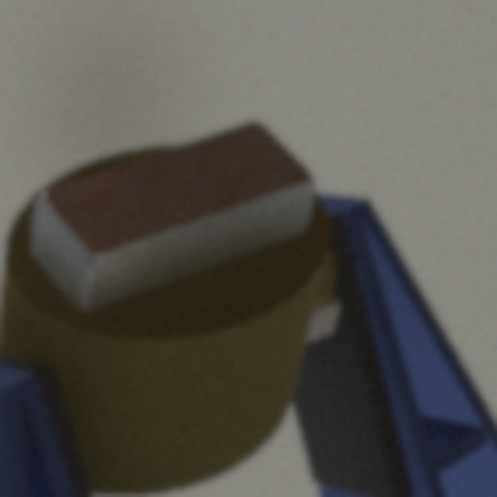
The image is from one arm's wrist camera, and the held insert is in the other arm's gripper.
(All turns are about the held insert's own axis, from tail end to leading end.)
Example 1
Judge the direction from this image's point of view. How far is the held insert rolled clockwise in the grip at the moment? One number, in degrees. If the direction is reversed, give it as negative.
8

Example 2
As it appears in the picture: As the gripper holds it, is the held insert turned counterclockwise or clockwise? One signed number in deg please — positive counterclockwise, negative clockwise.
-8
